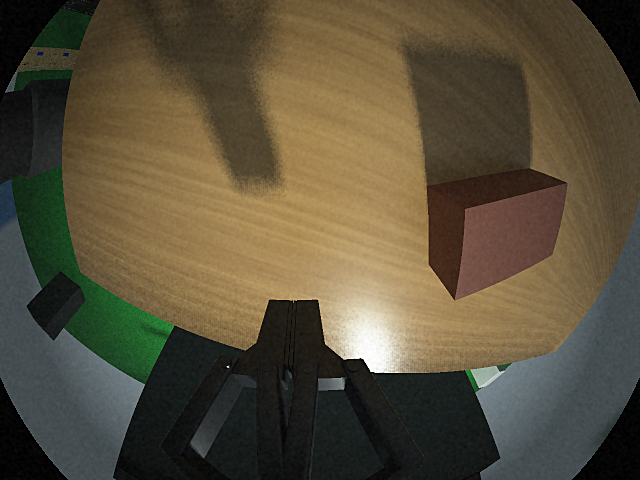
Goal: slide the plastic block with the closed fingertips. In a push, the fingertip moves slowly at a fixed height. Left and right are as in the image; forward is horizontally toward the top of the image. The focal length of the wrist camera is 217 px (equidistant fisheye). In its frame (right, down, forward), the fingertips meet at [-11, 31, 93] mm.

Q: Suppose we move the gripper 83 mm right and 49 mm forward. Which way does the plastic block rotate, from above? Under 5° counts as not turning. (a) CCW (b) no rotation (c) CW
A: c

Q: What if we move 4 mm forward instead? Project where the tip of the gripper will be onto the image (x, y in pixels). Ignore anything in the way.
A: [293, 304]

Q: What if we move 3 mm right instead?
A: [300, 309]

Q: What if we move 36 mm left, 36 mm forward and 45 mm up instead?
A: [132, 322]

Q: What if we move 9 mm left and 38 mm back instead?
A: [283, 354]
